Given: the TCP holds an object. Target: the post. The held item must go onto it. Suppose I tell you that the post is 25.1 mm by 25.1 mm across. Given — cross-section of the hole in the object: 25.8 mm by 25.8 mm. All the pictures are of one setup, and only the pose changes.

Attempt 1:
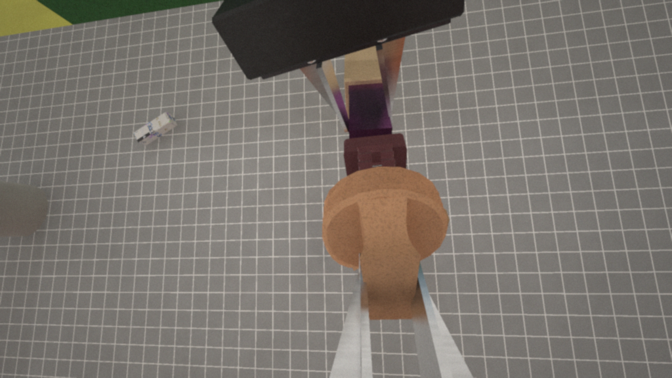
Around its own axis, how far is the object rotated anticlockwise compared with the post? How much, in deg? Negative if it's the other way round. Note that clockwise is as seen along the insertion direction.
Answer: 3
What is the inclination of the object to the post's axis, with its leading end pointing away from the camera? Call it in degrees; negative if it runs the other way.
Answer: 0
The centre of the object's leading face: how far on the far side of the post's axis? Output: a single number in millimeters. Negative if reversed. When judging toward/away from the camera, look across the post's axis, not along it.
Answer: 1.7
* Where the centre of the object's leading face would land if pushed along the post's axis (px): (373, 148)
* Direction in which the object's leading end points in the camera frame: [0.03, -0.70, 0.71]

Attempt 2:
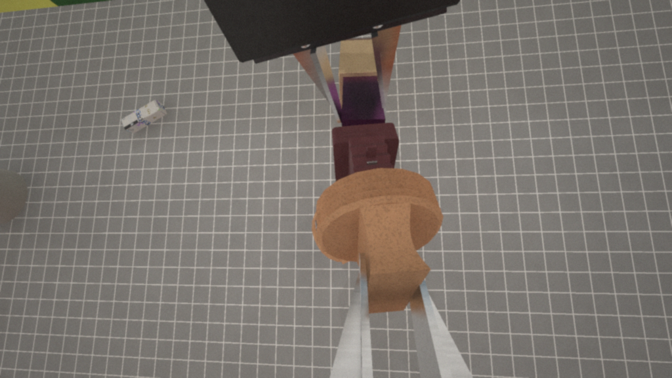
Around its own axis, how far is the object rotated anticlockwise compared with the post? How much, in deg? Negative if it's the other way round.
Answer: 0
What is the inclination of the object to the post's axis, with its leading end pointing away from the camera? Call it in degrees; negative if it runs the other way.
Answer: -9
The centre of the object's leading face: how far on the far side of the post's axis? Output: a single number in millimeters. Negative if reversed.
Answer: -3.0
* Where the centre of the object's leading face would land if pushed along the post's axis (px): (361, 134)
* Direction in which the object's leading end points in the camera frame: [-0.07, -0.79, 0.61]

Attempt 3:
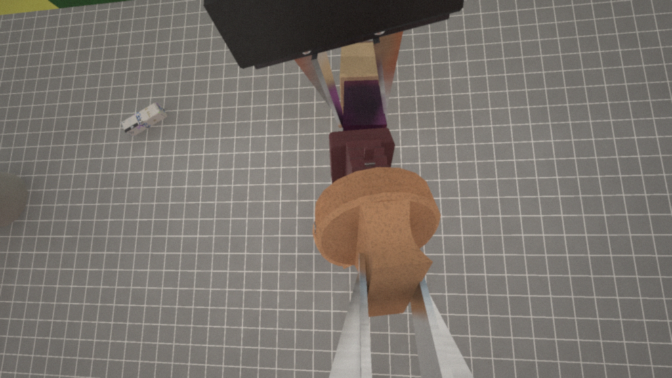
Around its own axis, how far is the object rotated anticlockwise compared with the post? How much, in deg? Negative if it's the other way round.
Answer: -1
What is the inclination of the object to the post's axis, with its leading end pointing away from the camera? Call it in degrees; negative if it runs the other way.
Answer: -5
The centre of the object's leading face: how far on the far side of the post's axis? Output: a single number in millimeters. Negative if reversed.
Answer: -1.1
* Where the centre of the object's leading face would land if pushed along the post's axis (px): (357, 142)
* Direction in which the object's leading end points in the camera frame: [-0.10, -0.75, 0.65]

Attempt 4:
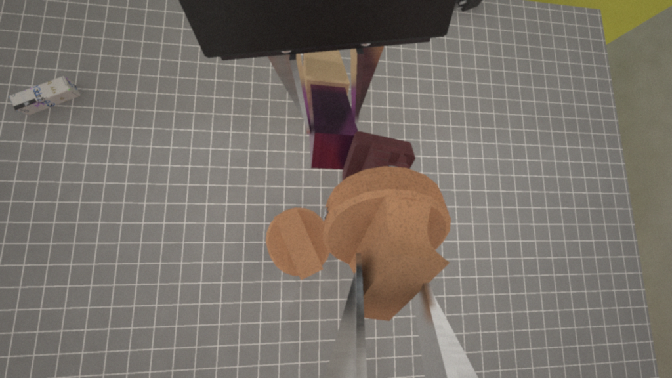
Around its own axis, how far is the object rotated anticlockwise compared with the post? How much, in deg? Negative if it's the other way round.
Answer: -5
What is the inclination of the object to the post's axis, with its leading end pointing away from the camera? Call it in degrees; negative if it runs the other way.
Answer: 2
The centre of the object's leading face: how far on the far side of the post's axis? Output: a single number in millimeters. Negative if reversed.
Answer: 9.0
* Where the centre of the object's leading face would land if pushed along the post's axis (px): (373, 154)
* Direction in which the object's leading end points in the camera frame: [0.03, -0.70, 0.71]

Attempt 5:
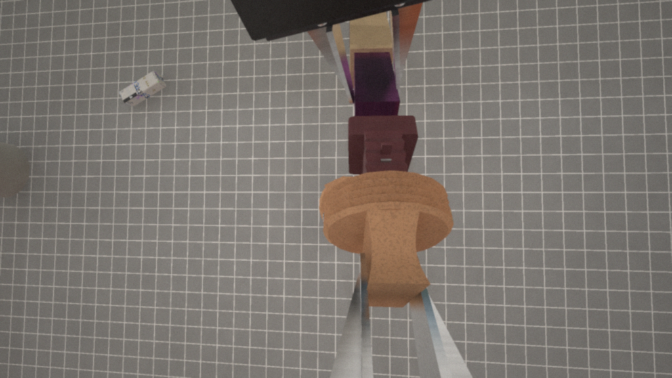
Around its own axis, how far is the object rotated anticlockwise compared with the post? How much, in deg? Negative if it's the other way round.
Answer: 1
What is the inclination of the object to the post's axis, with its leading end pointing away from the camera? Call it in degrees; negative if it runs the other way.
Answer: -8
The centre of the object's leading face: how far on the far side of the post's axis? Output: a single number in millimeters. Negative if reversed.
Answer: -3.2
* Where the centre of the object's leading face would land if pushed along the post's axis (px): (376, 115)
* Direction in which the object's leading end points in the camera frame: [0.04, -0.85, 0.52]

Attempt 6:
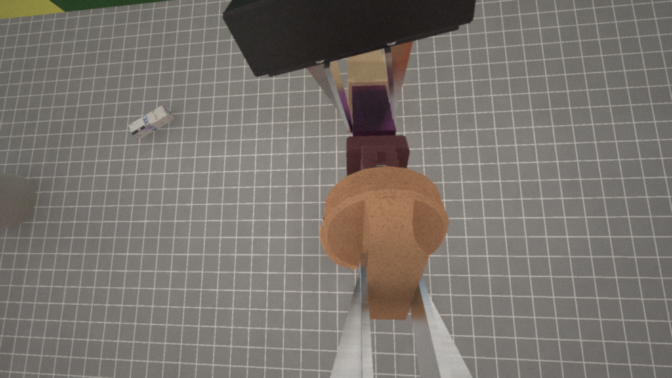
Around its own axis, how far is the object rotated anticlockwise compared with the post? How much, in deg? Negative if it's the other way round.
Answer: 0
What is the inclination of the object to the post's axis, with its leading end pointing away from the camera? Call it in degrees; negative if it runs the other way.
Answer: 0
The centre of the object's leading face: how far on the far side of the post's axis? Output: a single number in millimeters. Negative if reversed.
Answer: 0.0
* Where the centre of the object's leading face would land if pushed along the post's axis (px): (373, 148)
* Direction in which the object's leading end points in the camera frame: [0.03, -0.70, 0.71]

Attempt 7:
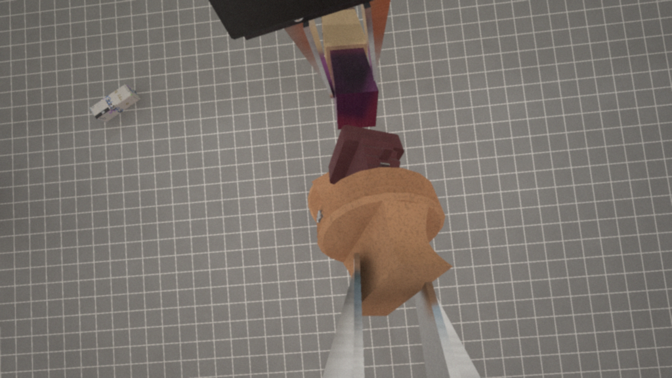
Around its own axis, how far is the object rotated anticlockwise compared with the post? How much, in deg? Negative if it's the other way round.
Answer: -18
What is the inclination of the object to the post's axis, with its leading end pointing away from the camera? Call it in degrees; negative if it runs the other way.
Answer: 0
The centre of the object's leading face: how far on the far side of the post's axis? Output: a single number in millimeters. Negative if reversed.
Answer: 7.6
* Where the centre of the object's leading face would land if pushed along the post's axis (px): (355, 122)
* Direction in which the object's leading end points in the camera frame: [-0.07, -0.75, 0.65]

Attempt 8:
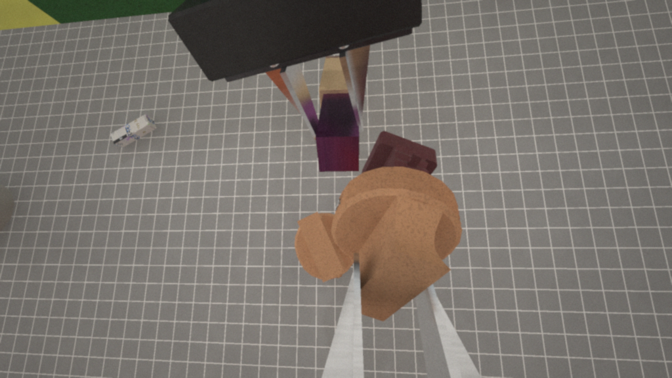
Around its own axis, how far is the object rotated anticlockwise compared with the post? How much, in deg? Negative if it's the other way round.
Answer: -19
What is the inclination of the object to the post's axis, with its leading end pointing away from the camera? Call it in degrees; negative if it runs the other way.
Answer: 0
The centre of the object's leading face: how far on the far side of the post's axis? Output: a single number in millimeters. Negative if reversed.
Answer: 5.6
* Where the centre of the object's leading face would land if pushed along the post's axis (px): (395, 156)
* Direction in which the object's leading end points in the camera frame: [0.20, -0.67, 0.71]
